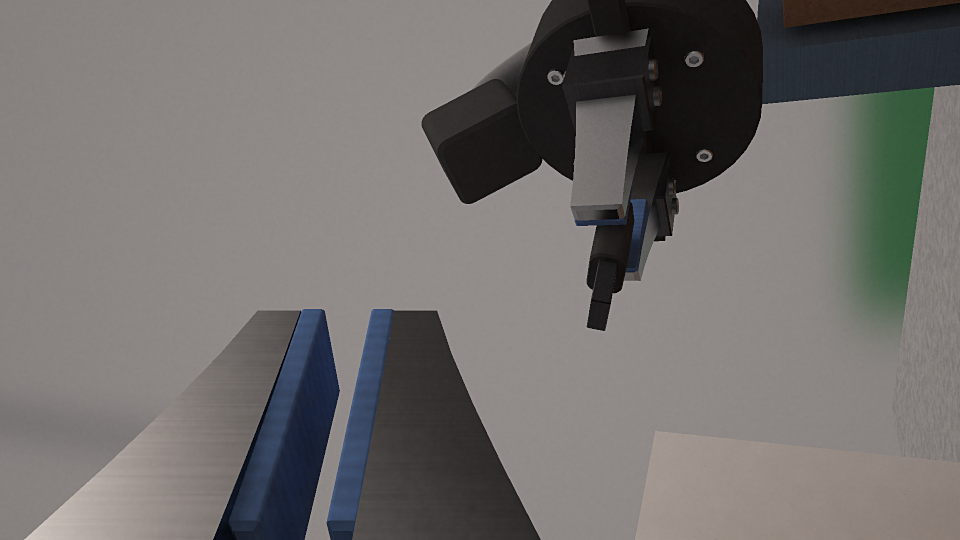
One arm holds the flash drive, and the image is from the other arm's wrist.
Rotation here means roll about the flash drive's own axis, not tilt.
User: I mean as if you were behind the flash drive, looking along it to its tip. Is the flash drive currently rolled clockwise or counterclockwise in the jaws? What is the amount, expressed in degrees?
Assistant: 16.9° counterclockwise
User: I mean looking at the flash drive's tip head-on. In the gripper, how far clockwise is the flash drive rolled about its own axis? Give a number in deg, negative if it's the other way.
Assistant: 16.9
